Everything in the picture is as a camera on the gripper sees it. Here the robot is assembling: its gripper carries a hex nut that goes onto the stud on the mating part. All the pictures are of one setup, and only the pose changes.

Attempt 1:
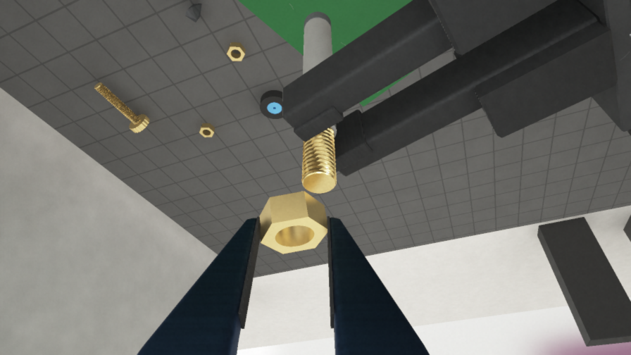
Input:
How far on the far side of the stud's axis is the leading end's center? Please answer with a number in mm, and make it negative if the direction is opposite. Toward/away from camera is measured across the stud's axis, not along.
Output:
5.2
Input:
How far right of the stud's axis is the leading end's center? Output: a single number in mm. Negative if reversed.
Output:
-9.2
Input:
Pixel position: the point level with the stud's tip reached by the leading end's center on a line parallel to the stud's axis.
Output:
[292, 192]

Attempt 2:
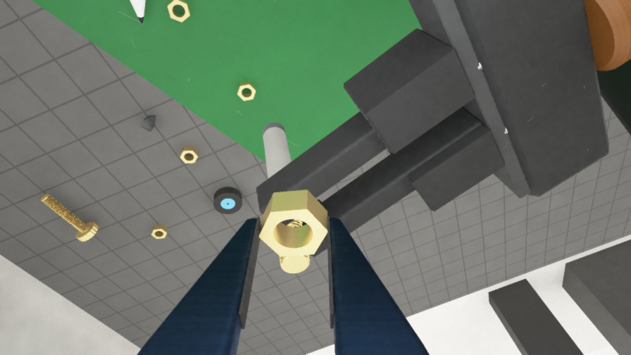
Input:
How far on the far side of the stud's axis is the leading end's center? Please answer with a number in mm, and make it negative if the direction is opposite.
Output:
-31.2
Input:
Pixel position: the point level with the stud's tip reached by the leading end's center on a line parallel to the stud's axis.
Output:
[293, 204]

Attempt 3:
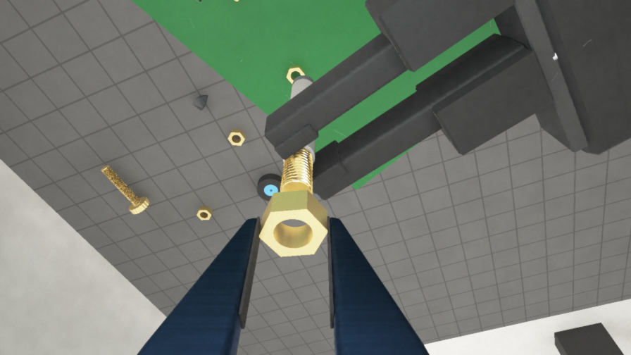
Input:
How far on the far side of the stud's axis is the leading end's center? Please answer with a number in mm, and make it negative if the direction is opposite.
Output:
0.0
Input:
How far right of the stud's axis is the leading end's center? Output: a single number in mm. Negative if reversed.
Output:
0.0
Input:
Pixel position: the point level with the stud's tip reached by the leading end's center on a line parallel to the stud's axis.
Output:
[296, 193]

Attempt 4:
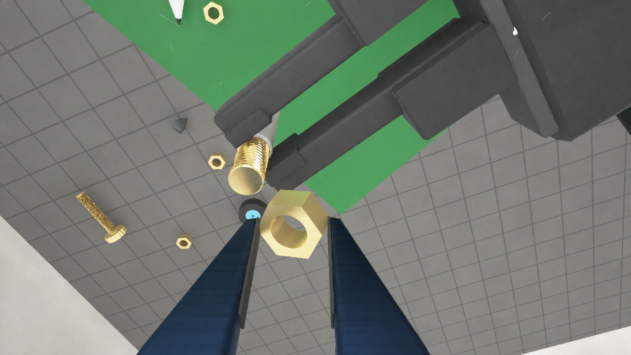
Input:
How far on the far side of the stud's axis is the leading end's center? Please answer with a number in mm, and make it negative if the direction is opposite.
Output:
8.3
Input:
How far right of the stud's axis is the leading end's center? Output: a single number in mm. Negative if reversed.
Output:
19.3
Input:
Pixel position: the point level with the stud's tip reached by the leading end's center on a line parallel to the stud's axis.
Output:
[299, 209]

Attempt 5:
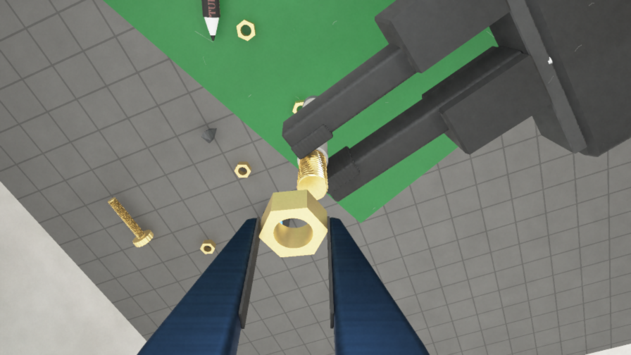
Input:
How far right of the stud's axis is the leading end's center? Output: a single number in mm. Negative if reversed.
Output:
-6.0
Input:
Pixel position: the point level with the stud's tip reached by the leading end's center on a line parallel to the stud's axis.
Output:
[296, 188]

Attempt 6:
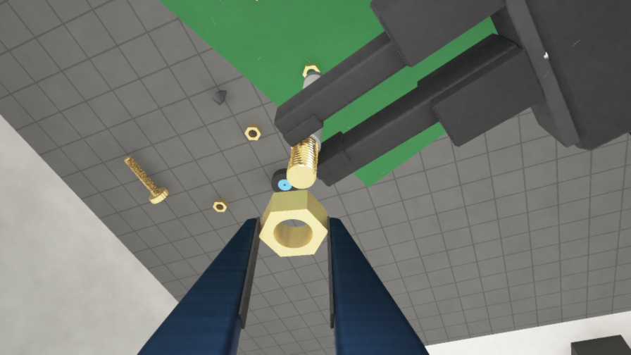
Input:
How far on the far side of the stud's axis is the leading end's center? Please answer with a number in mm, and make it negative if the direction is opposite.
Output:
-2.3
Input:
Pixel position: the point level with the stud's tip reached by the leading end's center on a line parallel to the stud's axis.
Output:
[300, 172]

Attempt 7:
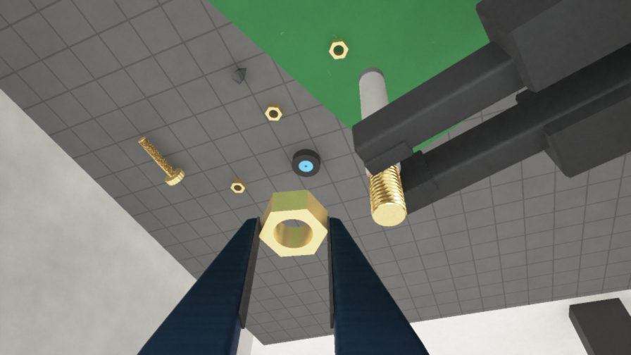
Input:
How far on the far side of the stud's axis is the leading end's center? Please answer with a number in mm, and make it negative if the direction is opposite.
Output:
-3.3
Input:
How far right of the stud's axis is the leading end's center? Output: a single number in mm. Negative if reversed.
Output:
-32.2
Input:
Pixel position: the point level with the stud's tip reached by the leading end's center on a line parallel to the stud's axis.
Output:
[295, 208]

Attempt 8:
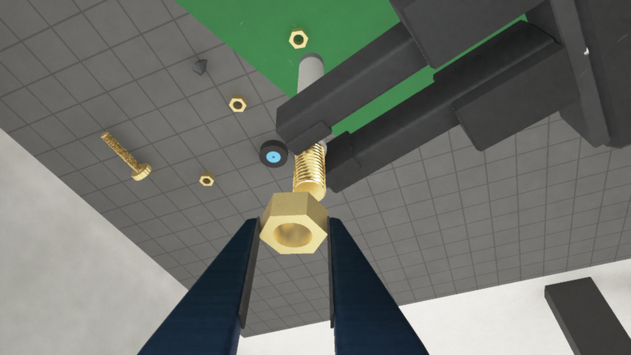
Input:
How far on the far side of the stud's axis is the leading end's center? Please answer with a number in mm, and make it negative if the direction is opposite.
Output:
0.3
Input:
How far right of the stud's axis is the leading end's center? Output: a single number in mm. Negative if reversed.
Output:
-4.5
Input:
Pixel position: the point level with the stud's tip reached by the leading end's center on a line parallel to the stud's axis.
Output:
[296, 192]
